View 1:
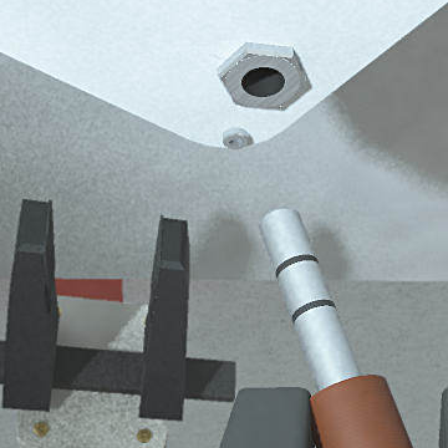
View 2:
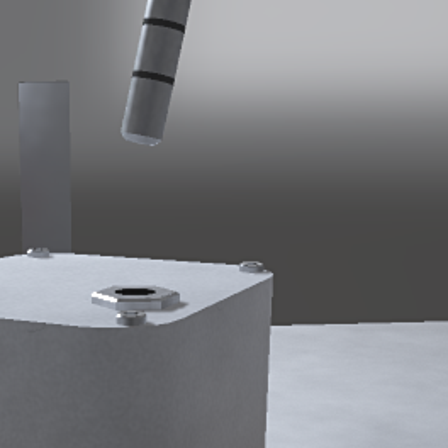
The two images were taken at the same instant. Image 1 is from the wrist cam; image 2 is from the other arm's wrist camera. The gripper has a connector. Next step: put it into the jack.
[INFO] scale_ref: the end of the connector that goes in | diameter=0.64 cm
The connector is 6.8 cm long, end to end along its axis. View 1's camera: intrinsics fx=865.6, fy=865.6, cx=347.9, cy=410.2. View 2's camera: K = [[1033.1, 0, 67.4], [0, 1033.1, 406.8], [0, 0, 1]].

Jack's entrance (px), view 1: [263, 82]
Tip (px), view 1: [277, 216]
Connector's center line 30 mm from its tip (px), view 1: [345, 396]
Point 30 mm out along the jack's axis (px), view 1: [280, 253]
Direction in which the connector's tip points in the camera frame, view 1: [-0.33, -0.88, 0.33]
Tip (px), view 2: [139, 142]
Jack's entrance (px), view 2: [135, 292]
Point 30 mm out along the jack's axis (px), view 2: [136, 95]
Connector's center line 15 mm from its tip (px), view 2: [161, 40]
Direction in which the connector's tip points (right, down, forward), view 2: [-0.19, 0.96, 0.21]
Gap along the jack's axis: 23.1 mm
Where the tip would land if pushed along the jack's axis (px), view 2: [138, 293]
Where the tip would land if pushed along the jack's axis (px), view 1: [264, 88]
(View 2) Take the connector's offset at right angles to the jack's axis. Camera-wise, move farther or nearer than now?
Farther
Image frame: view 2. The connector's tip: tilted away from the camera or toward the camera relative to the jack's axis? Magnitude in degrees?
Toward, 5.2°
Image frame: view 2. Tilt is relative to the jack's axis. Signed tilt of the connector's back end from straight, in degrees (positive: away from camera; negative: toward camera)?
+5.2°
